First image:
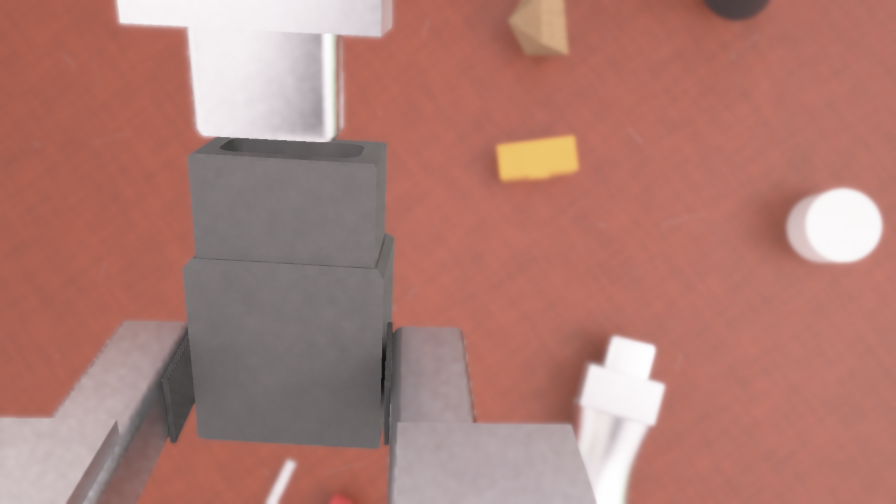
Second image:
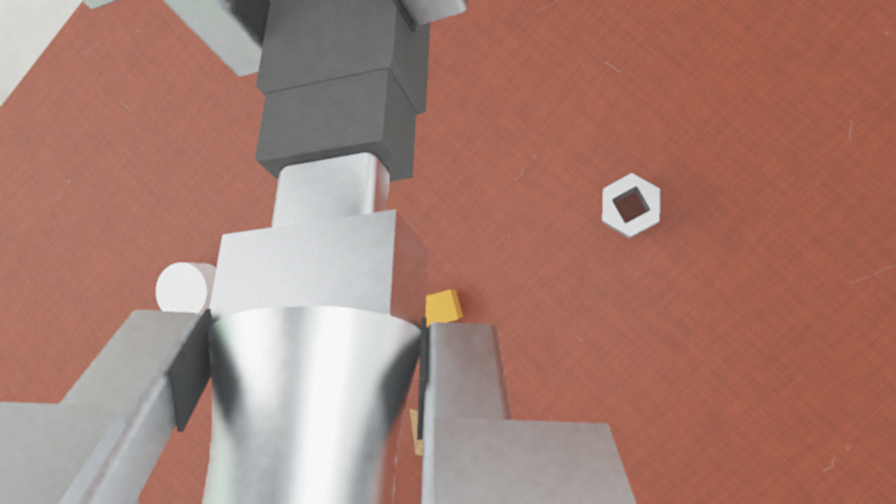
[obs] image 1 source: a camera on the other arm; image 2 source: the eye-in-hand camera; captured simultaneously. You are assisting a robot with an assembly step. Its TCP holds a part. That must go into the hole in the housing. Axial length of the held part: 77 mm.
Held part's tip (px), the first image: [271, 132]
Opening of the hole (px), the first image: [293, 147]
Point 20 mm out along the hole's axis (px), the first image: [290, 3]
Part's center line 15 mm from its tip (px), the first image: [266, 20]
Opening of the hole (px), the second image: [334, 170]
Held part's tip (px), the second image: [334, 171]
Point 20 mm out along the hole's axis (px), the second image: [324, 266]
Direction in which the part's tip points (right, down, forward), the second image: [0.02, -0.90, 0.43]
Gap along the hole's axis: 2.9 mm
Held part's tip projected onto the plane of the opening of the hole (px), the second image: [336, 158]
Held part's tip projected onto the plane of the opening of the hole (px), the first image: [272, 152]
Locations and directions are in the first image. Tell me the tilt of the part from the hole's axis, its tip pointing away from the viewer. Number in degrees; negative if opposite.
0.4
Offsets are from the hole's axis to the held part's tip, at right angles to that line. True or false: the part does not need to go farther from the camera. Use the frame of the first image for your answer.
False
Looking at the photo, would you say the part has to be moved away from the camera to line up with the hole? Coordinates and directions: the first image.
Yes
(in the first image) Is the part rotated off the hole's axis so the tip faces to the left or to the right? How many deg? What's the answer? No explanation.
Right, 0.5°
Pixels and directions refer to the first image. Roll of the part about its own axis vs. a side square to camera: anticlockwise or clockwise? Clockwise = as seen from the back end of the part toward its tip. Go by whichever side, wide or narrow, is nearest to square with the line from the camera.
Clockwise
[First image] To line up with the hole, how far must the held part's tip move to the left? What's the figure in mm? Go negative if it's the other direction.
-3.1
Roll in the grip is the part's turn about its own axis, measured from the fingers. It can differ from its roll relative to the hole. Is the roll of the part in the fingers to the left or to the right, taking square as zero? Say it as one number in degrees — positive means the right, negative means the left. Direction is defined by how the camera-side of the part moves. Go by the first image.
21.9
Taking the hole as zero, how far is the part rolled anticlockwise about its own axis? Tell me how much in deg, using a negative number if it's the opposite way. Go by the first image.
0.0
